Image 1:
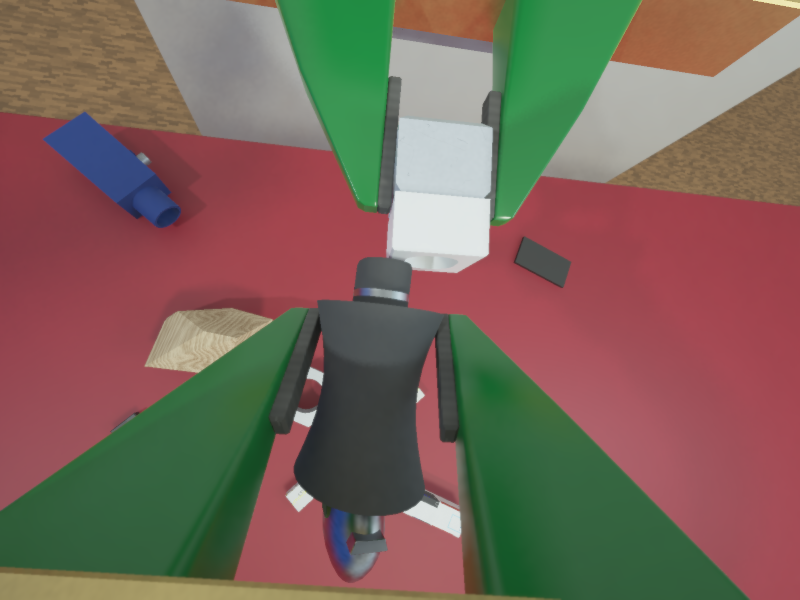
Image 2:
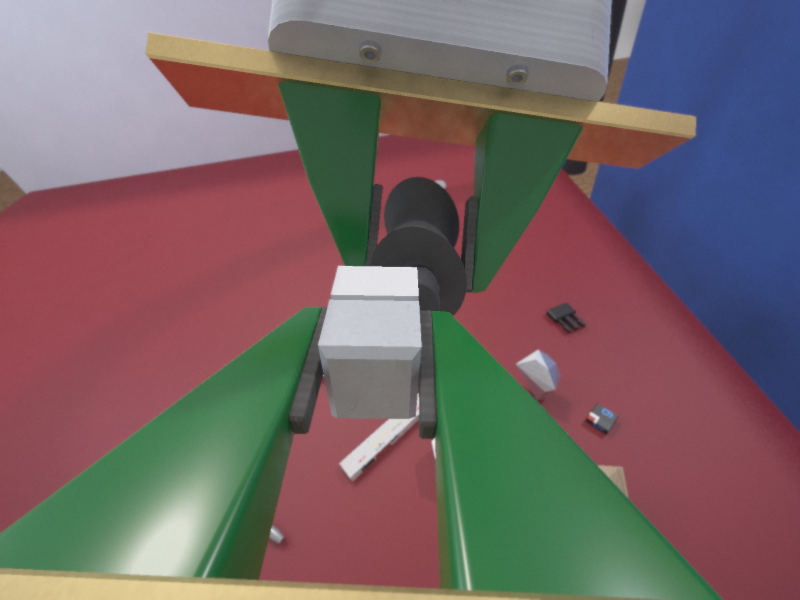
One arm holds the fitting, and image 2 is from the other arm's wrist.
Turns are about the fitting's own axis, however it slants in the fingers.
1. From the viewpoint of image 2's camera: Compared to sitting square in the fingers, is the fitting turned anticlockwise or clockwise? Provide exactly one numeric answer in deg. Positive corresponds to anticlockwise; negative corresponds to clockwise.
22
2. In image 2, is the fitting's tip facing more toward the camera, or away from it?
toward
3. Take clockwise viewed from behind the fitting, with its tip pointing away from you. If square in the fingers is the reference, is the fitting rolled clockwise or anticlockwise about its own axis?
clockwise
